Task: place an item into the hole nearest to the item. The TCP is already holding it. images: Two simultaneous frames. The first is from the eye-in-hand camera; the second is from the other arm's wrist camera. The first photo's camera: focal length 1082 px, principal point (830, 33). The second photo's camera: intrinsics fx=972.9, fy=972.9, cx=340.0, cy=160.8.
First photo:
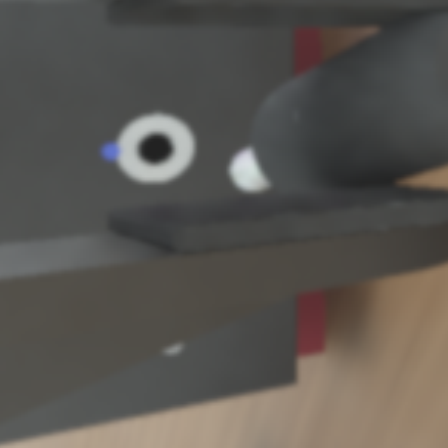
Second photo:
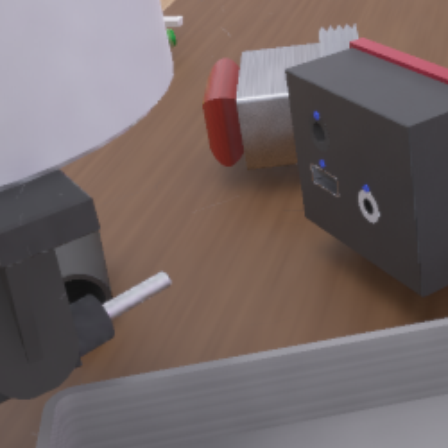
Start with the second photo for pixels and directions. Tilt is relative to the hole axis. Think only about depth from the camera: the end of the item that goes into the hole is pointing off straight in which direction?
Away from the camera
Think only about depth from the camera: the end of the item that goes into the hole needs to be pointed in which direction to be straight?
Toward the camera
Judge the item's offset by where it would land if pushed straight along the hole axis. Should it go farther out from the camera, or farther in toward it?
Farther out from the camera, 2 mm.
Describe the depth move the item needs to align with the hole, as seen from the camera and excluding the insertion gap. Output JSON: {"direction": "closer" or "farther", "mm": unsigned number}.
{"direction": "farther", "mm": 2}
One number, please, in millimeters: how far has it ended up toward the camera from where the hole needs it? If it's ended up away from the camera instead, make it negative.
+2 mm
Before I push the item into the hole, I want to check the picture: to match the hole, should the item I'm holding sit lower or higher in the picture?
lower
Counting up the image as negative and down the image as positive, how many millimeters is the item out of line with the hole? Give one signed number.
-2 mm
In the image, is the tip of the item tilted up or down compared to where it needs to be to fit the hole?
up
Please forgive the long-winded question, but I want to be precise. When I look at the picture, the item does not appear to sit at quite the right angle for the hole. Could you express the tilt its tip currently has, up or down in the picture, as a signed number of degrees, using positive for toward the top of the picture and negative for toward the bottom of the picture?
+7°
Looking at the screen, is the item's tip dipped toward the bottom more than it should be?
No
